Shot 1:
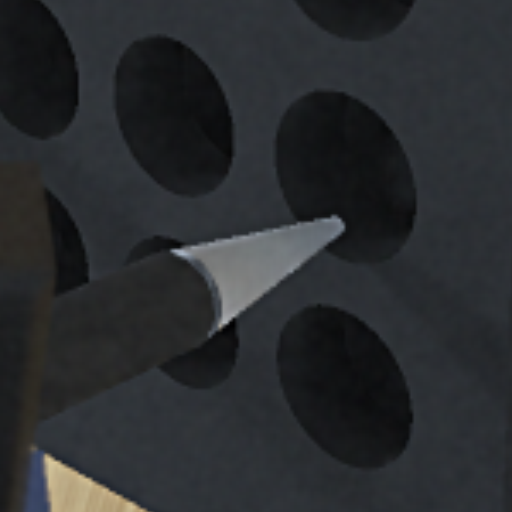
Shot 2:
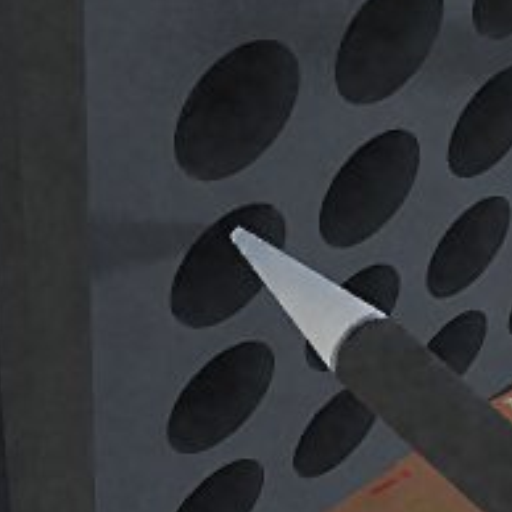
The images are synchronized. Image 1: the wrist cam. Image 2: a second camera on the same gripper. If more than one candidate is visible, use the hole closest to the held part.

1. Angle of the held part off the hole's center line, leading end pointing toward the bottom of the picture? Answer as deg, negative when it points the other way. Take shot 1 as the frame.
0
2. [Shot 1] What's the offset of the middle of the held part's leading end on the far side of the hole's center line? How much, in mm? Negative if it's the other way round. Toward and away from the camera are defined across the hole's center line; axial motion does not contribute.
2.5
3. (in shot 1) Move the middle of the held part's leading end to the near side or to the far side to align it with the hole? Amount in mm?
Near side, 2.5 mm
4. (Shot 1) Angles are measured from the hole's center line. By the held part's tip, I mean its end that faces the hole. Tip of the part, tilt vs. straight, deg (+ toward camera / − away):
-3°
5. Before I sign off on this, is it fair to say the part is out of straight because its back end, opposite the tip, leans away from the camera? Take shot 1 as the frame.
No
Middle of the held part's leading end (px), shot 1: [337, 225]
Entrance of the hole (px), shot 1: [343, 178]
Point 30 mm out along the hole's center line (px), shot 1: [24, 324]
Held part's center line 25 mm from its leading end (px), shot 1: [87, 340]
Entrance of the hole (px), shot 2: [229, 266]
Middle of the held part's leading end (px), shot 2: [236, 233]
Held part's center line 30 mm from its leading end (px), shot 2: [479, 450]
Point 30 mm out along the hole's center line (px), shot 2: [477, 468]
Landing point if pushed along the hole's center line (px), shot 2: [235, 232]
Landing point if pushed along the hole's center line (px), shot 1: [338, 224]
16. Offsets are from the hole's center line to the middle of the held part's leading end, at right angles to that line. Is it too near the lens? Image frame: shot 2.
Yes
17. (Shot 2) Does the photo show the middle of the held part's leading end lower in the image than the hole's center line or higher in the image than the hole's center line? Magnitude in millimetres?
Higher, 2.6 mm
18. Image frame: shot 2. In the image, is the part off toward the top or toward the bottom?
Top
